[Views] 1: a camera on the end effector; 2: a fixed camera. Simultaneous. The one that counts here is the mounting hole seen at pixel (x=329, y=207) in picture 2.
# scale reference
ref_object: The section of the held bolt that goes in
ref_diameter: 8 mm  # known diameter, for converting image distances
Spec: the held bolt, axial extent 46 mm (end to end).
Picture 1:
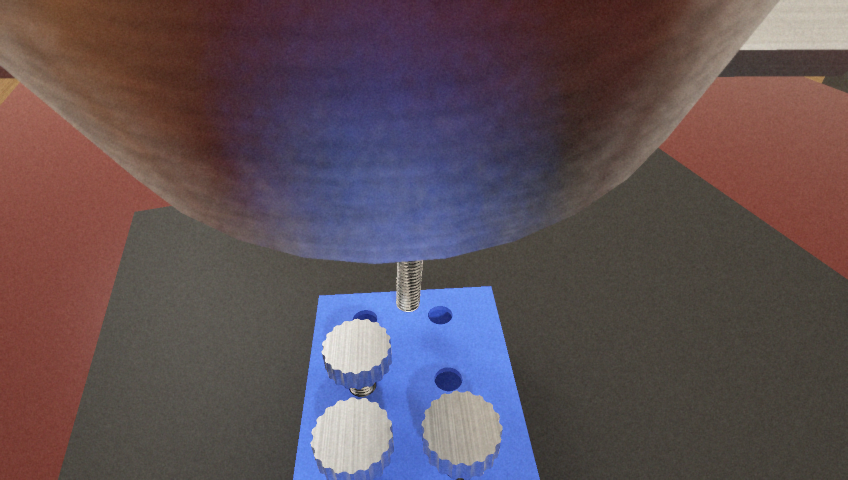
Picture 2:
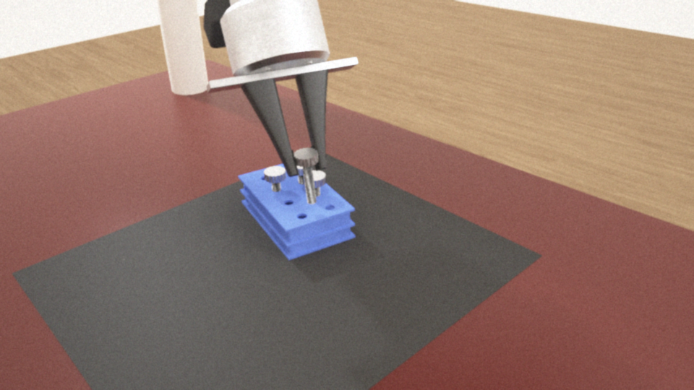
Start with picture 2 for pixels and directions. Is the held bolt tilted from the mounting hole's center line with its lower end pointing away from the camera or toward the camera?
away
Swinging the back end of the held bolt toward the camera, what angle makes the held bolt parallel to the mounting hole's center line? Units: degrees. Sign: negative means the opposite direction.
-2.3
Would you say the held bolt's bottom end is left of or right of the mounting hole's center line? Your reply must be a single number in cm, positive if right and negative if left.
-1.46
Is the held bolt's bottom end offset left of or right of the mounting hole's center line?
left
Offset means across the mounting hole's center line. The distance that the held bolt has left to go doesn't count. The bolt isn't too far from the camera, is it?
No, it isn't.
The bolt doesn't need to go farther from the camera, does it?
Yes, it does.
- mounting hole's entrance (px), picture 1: [364, 319]
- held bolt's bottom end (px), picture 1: [407, 304]
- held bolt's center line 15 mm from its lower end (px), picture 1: [409, 270]
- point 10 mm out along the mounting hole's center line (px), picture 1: [362, 299]
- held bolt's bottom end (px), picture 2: [312, 202]
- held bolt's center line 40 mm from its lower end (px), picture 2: [306, 160]
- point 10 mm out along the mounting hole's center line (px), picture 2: [329, 197]
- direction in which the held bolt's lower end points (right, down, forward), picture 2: [0.08, 0.84, 0.54]
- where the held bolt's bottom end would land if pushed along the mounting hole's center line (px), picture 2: [312, 211]
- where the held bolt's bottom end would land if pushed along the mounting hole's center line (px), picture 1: [408, 322]
